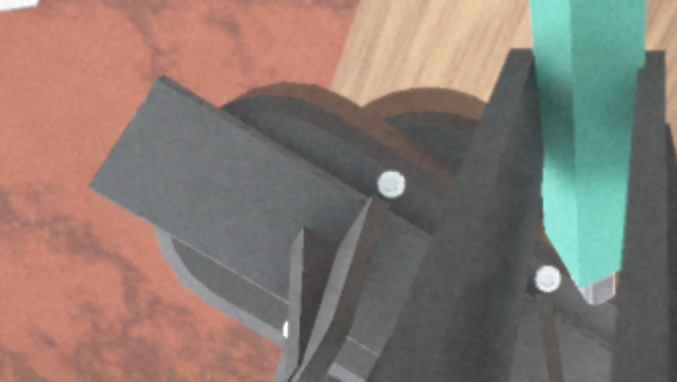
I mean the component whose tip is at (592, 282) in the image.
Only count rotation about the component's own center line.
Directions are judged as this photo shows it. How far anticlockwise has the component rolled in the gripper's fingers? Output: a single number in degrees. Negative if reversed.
+31
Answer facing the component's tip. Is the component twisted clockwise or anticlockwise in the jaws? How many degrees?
31° clockwise
